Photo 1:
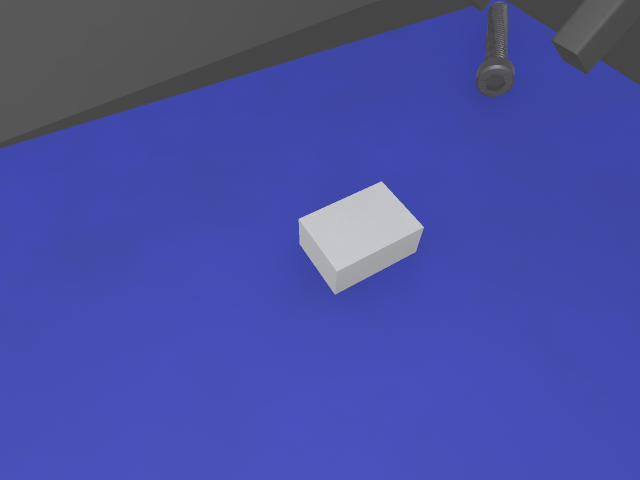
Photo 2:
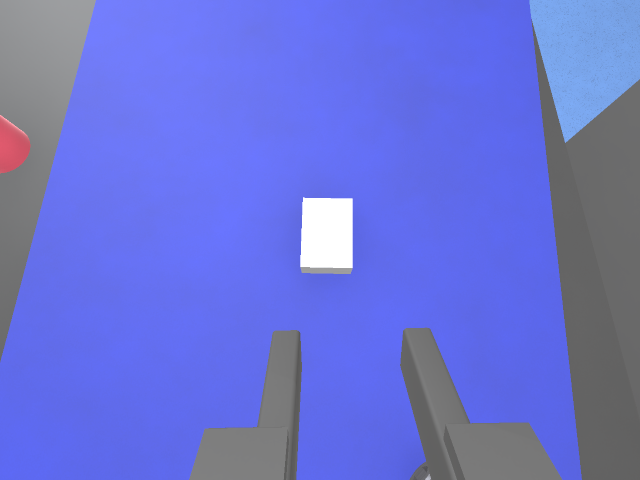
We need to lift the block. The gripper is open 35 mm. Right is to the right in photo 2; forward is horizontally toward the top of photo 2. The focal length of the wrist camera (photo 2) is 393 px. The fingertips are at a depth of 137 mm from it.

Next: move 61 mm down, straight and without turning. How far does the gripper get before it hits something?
All the way
